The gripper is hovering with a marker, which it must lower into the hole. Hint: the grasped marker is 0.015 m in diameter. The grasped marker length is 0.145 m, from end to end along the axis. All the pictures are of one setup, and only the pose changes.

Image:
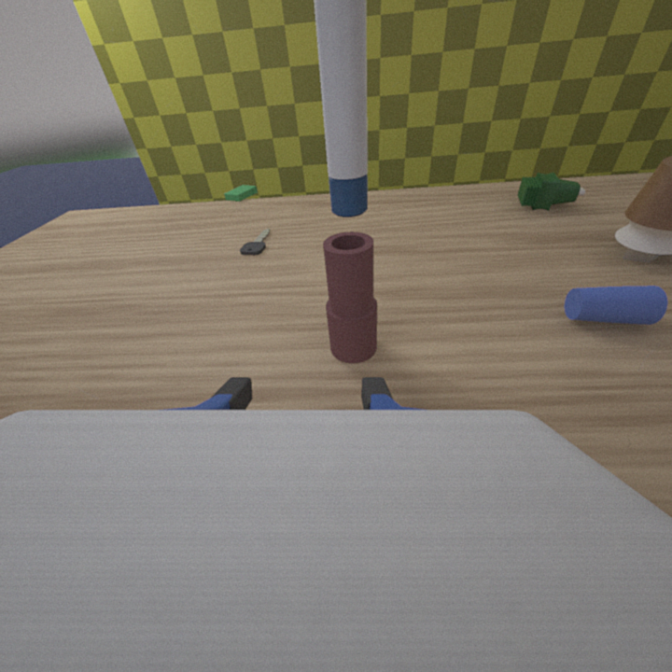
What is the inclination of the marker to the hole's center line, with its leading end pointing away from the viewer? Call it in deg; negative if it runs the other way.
0.2
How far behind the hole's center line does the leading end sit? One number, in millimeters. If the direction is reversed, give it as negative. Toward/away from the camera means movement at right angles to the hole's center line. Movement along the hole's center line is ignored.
-2
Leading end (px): (349, 211)
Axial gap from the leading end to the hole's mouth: 14 mm

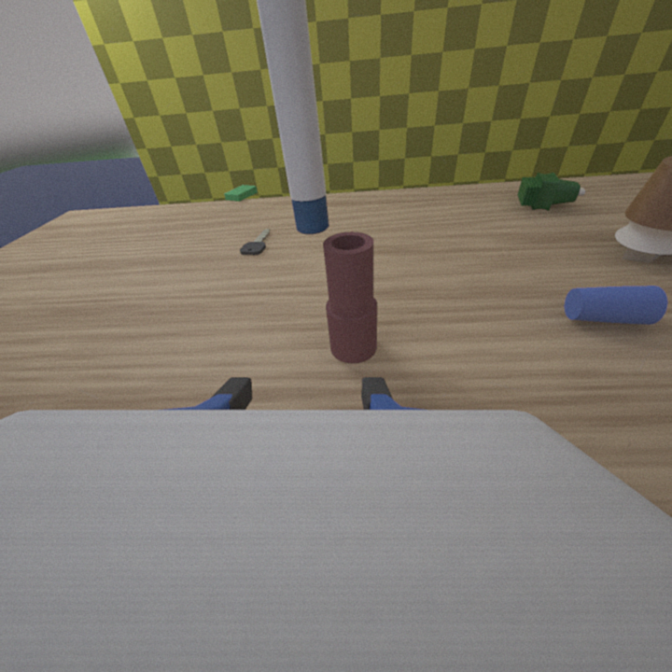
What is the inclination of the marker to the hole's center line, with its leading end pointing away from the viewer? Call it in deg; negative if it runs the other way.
-2.4
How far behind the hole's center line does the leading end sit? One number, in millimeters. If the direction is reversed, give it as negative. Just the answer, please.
6
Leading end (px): (313, 229)
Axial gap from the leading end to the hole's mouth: 5 mm

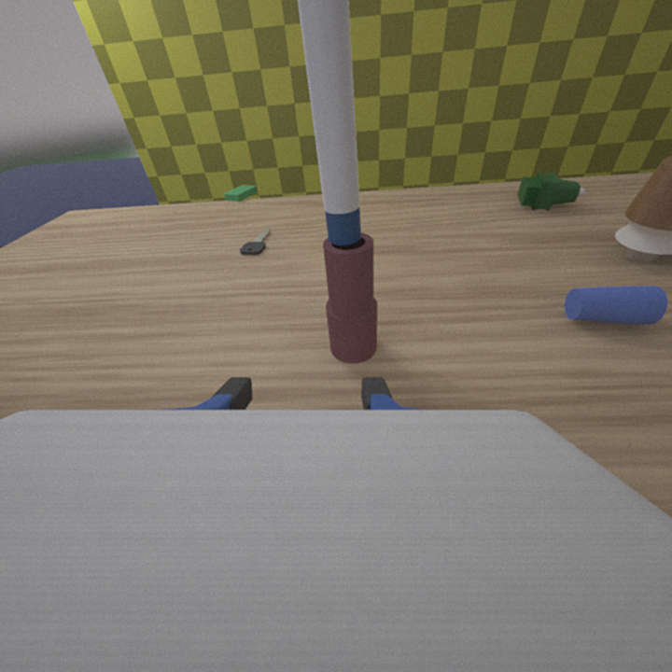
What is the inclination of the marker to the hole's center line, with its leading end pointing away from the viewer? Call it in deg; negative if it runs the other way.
0.8
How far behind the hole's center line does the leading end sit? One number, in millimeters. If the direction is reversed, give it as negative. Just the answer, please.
2
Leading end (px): (344, 239)
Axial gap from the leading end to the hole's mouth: 0 mm

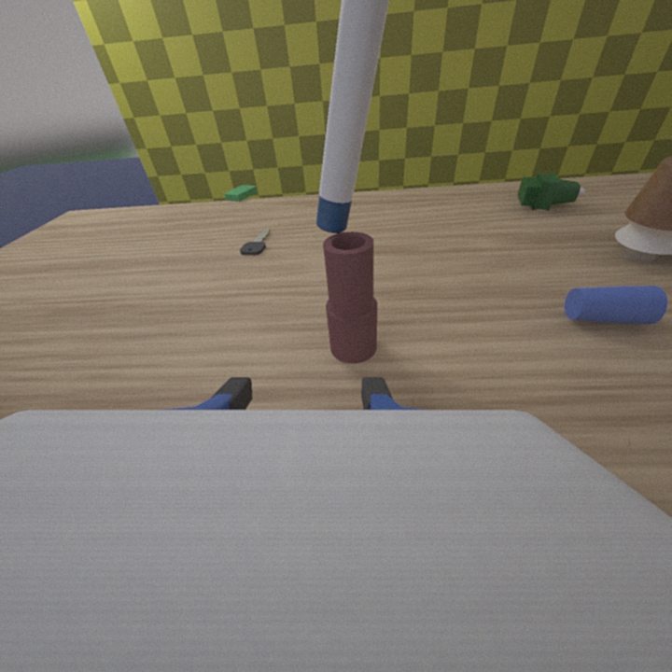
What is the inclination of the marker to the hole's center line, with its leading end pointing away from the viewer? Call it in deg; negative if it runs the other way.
2.0
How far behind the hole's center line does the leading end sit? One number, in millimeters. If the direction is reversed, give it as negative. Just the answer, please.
15
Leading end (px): (331, 227)
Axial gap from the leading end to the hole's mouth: 2 mm

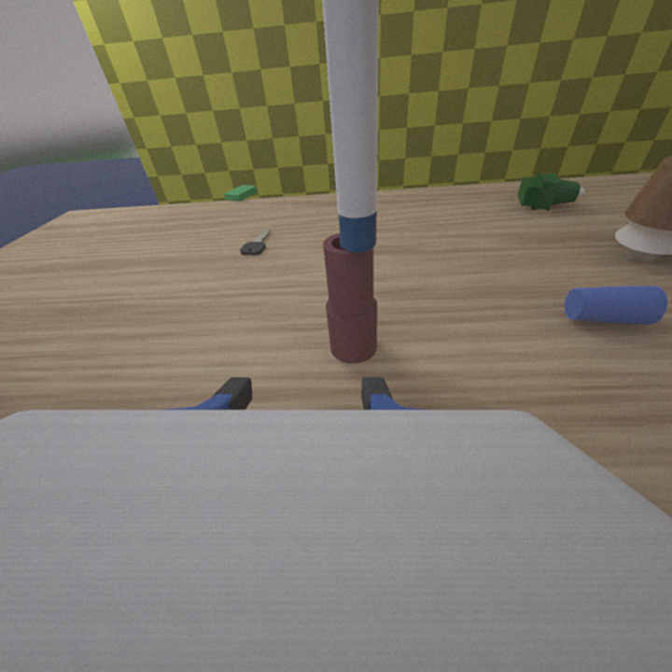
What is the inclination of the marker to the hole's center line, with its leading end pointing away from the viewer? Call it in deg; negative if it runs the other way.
0.6
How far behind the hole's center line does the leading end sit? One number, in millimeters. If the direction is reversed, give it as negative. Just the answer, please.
-10
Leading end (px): (358, 245)
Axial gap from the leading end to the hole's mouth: 3 mm

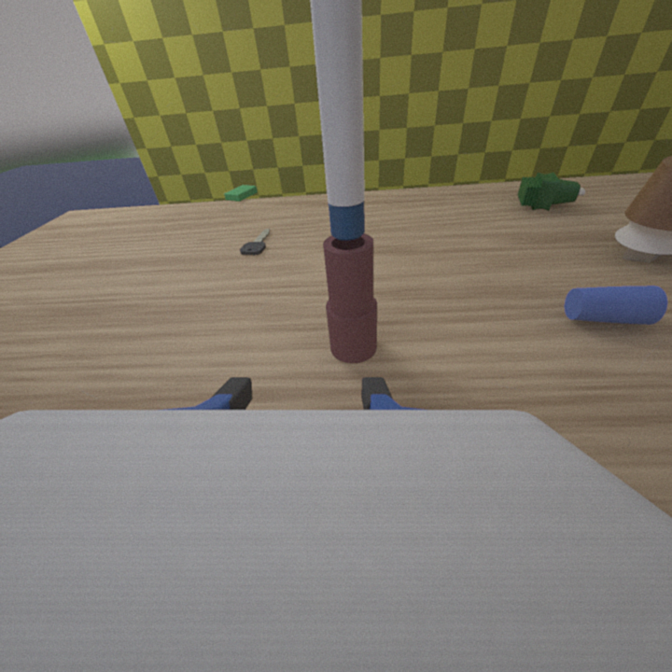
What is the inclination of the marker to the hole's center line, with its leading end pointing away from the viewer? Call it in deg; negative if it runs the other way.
0.0
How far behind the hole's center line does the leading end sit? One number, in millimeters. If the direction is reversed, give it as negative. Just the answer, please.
0
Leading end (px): (347, 234)
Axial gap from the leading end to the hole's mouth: 4 mm

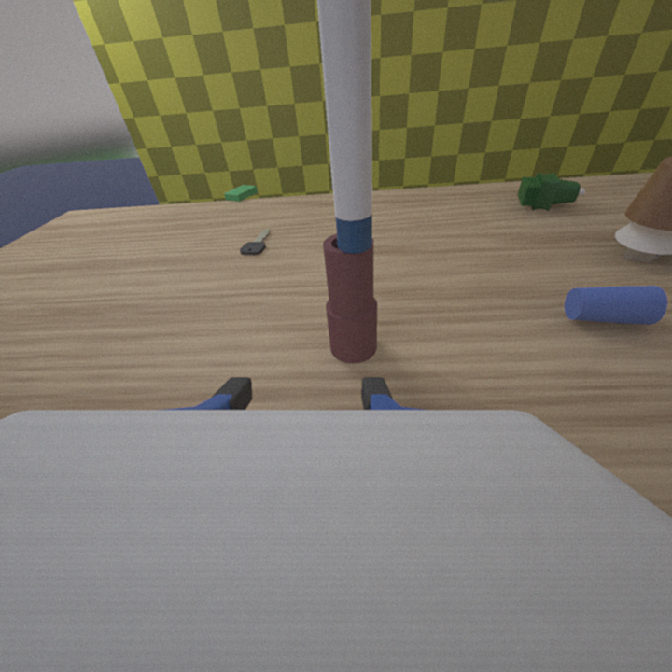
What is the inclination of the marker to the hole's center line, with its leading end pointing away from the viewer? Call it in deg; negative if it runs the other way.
0.2
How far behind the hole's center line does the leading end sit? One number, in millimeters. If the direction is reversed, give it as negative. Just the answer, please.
-6
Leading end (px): (355, 246)
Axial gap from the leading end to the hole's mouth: 0 mm
